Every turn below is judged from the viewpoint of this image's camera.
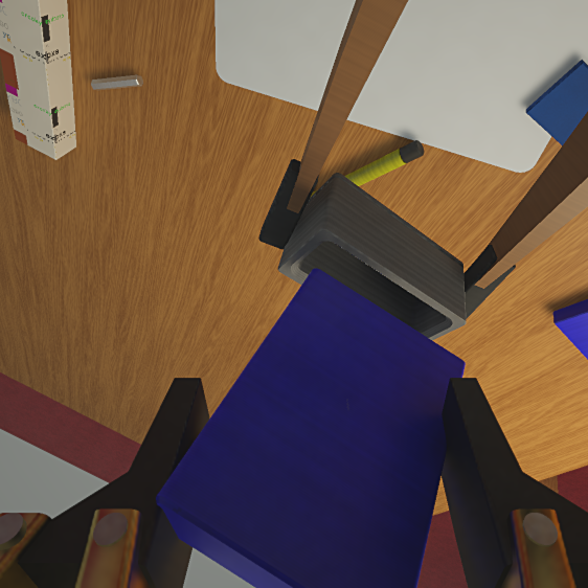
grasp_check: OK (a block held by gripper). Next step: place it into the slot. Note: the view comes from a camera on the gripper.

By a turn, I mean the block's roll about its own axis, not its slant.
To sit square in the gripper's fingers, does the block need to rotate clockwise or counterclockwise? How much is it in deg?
24 degrees counterclockwise

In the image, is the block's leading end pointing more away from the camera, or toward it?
away
